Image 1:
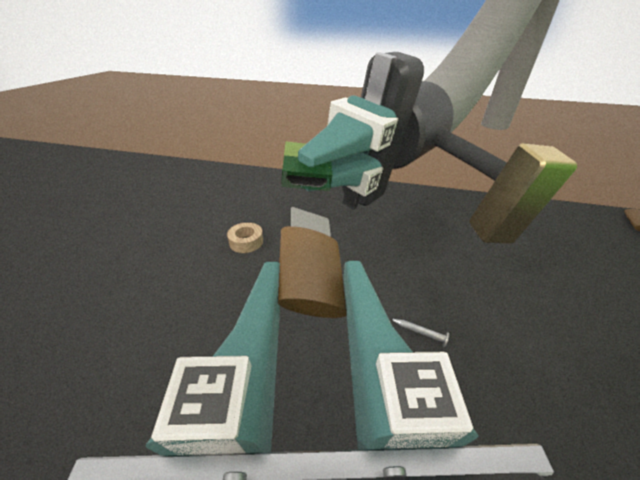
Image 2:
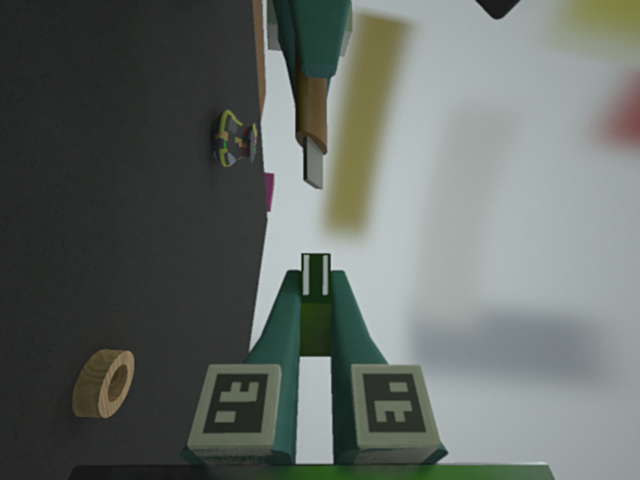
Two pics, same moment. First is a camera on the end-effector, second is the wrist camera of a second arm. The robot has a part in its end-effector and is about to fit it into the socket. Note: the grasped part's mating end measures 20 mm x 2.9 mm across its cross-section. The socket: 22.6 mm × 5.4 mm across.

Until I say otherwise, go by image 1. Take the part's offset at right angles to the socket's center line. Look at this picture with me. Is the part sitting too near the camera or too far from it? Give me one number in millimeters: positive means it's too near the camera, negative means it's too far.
-1.7 mm
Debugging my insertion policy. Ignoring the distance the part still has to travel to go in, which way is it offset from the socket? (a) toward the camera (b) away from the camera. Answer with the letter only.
b
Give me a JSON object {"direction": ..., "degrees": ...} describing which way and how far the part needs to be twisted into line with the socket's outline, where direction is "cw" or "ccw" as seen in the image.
{"direction": "ccw", "degrees": 18}
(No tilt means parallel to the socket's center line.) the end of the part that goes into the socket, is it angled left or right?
left
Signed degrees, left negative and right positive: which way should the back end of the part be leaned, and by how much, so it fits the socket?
-2°
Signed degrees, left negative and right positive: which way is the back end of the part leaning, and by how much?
+2°
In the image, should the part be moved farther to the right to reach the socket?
No
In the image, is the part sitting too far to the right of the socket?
Yes
